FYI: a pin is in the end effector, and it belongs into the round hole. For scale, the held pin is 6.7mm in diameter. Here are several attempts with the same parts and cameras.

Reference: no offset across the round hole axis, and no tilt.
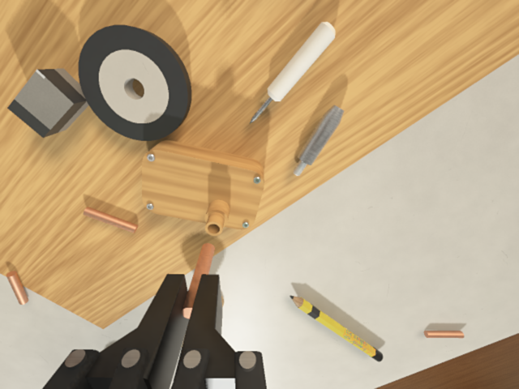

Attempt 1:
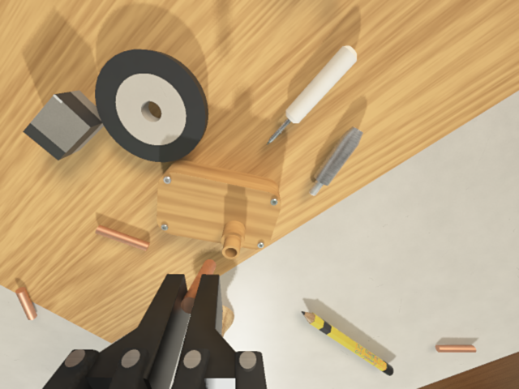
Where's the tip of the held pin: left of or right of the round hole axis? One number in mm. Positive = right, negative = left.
-10.0
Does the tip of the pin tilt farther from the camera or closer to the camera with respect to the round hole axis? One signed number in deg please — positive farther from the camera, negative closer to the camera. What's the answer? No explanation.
21
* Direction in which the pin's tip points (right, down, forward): [0.00, -0.12, 0.99]
